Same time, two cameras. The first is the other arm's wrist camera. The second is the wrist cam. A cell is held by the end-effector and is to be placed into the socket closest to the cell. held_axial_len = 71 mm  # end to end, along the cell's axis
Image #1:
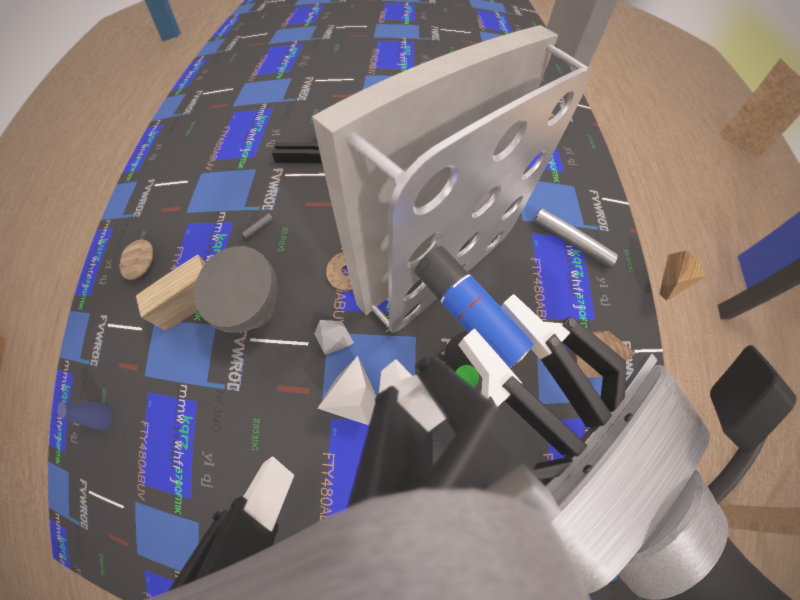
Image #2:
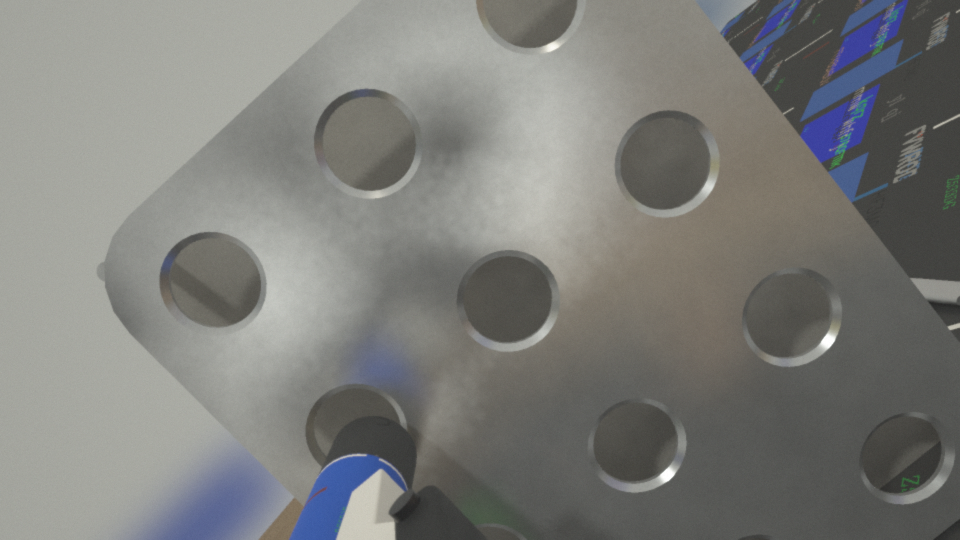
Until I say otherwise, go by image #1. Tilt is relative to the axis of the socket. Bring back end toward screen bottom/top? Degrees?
Toward screen top, 2°
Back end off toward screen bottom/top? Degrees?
Toward screen bottom, 2°
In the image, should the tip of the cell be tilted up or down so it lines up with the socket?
down
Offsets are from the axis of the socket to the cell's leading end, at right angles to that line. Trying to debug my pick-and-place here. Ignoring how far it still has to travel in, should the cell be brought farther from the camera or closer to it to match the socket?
Closer
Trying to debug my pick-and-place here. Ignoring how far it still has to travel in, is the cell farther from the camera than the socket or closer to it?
Farther
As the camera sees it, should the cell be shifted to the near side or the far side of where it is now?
the near side
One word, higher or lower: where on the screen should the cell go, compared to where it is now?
higher
